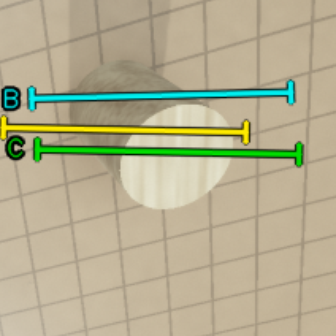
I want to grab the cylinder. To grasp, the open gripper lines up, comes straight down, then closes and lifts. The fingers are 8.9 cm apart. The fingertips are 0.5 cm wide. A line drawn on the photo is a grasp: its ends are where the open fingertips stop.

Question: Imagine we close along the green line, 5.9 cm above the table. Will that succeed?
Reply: Yes.
